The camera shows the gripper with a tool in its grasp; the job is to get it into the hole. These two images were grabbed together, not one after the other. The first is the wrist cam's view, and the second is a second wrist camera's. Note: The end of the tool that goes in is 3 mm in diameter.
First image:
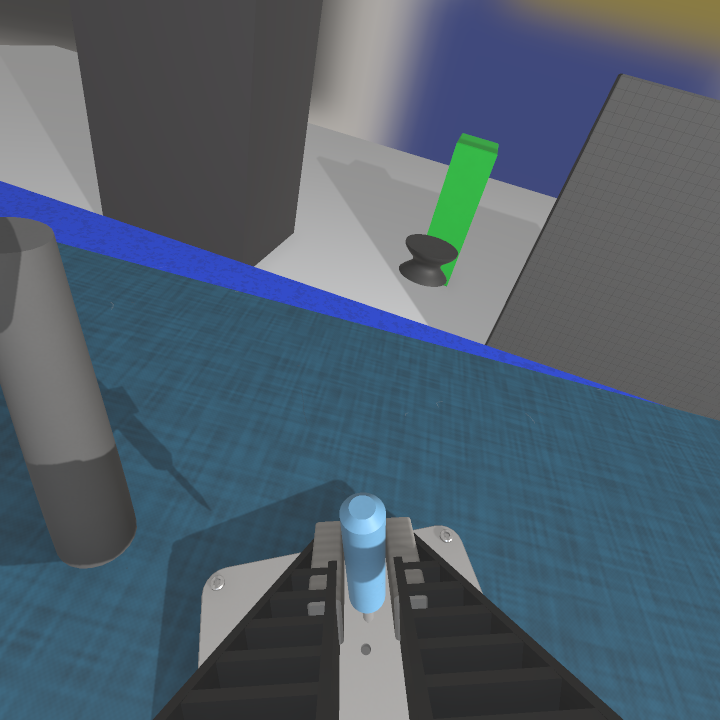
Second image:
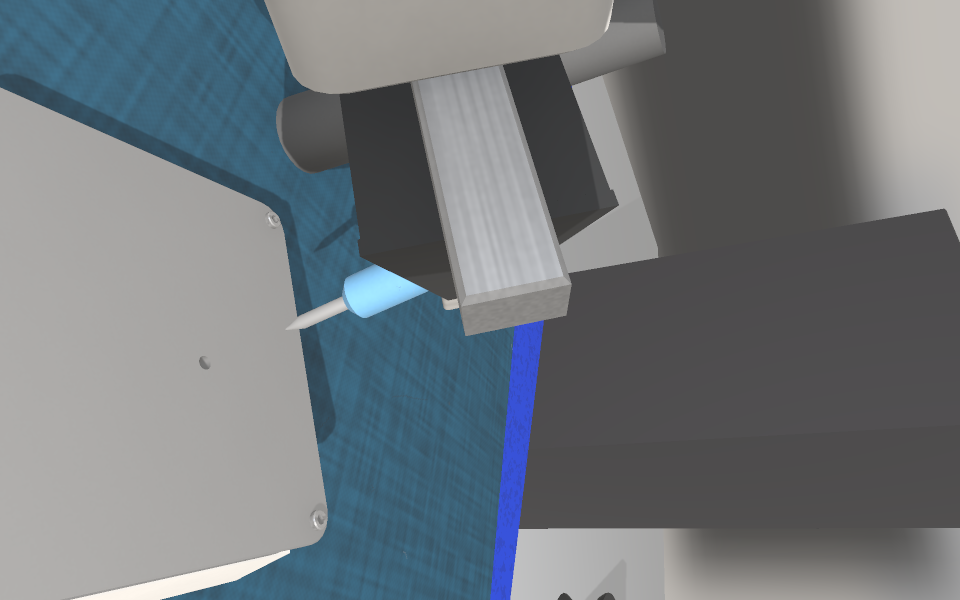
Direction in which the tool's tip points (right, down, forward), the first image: [0.03, 0.77, 0.63]
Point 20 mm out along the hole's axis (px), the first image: [367, 628]
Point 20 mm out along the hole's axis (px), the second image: [269, 335]
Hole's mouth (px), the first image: [365, 649]
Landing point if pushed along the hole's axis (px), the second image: [204, 363]
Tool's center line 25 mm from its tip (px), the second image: [381, 286]
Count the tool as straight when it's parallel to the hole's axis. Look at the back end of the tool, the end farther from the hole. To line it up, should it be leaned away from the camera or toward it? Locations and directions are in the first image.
Toward it
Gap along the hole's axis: 0.025 m
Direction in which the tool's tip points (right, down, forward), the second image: [-0.88, 0.37, 0.31]
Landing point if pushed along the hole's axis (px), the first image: [366, 649]
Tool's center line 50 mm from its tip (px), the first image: [363, 531]
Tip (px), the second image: [286, 329]
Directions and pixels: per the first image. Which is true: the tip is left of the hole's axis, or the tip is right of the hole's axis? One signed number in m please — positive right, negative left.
0.000
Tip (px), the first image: [368, 622]
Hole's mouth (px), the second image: [204, 362]
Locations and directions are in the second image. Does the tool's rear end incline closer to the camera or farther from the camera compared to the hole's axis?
Farther
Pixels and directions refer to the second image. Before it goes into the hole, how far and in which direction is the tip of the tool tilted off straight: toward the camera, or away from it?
3° toward the camera
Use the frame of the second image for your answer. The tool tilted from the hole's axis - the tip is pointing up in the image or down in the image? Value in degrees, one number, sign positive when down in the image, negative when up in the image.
+1
